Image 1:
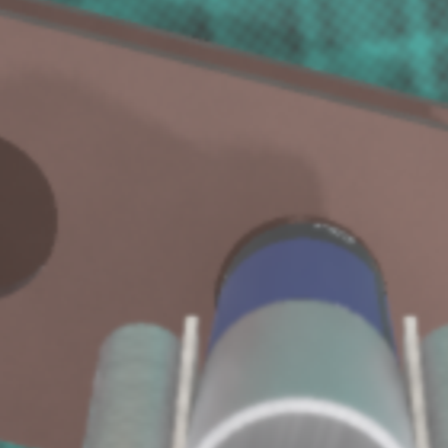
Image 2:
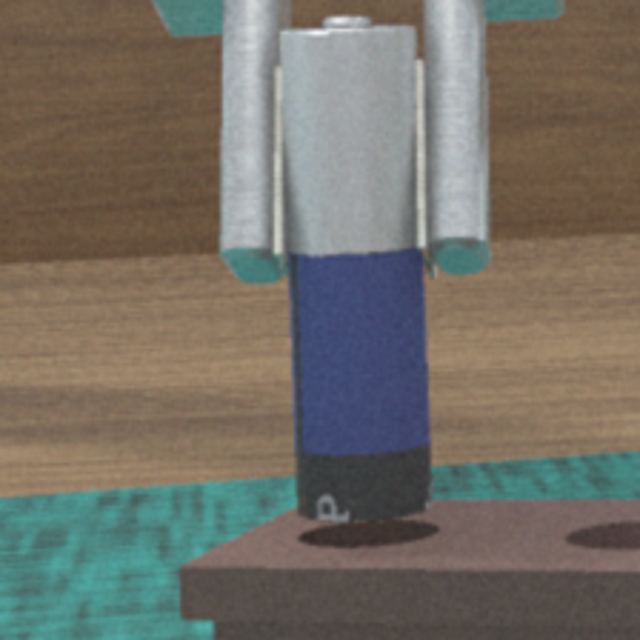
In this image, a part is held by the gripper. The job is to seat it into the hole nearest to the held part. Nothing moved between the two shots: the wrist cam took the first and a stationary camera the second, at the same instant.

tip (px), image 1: (303, 304)
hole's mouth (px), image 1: (300, 299)
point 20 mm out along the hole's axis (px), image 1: (300, 347)
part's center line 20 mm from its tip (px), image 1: (302, 353)
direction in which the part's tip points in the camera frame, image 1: [0.01, -0.29, 0.96]
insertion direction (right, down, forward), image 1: [0.00, -0.29, 0.96]
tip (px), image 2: (365, 510)
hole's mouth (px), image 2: (368, 533)
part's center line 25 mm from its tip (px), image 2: (358, 324)
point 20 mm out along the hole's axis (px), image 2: (362, 384)
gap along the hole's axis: 3.1 mm
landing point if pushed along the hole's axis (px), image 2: (366, 533)
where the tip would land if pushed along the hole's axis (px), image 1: (303, 297)
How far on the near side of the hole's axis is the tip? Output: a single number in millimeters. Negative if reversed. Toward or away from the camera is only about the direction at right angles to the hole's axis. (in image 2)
+0.2
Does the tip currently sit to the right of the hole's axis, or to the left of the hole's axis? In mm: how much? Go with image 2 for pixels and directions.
0.3 mm left
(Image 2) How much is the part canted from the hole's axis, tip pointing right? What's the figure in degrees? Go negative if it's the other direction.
0
